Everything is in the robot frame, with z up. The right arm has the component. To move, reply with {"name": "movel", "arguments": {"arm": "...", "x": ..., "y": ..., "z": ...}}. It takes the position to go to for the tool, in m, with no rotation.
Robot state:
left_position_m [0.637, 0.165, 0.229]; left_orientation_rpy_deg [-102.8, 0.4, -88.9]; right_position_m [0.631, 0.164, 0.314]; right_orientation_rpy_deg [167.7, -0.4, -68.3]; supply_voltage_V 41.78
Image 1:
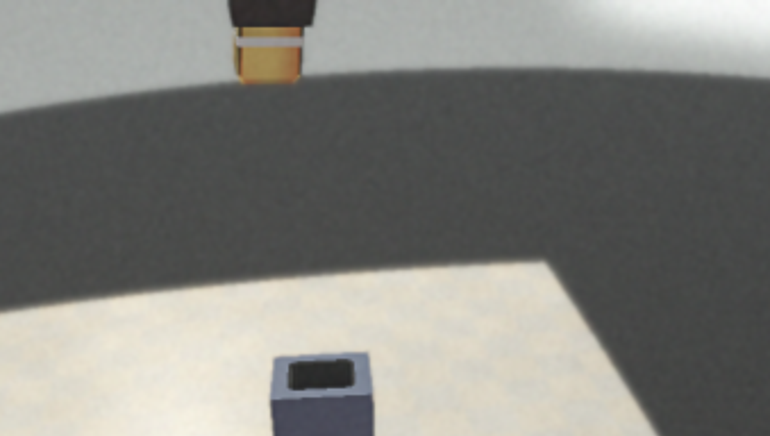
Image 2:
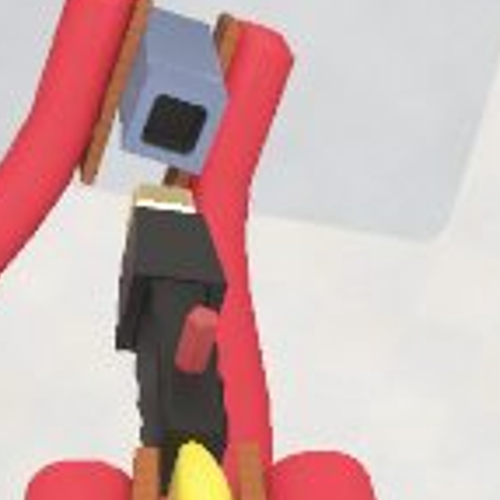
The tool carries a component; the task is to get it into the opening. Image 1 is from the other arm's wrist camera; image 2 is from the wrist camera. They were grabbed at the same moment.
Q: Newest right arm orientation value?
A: [167.7, -0.4, -68.3]
